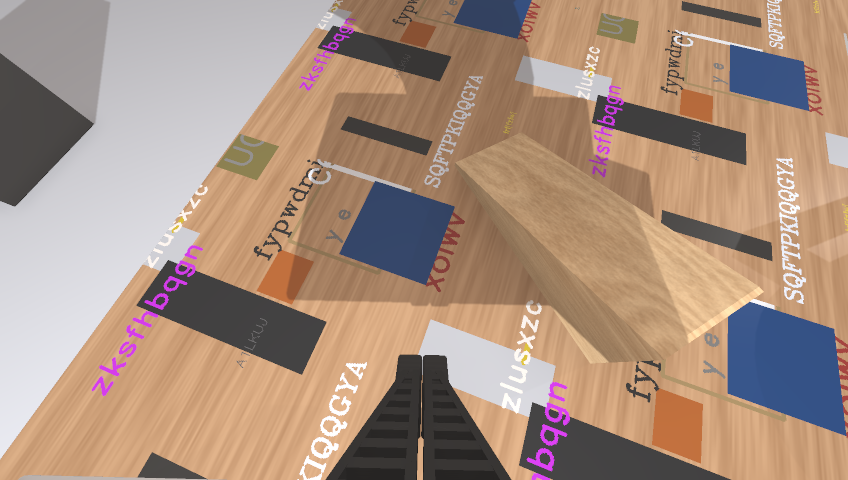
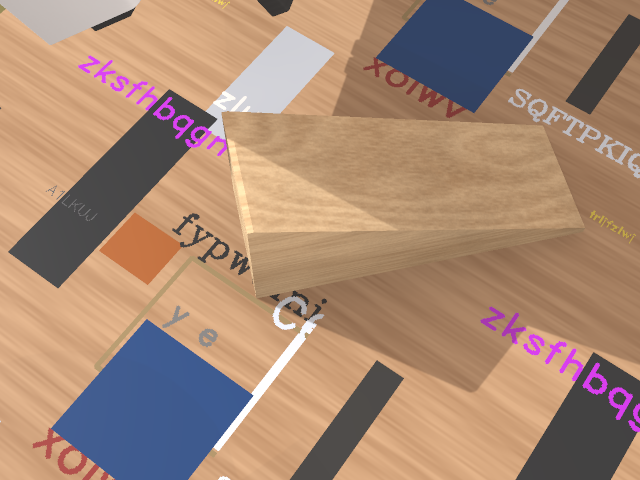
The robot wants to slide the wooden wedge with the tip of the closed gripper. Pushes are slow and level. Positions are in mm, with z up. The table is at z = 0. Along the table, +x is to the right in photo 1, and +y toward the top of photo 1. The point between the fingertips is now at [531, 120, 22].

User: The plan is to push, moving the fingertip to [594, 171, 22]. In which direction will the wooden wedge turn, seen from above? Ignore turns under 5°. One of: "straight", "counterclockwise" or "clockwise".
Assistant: clockwise
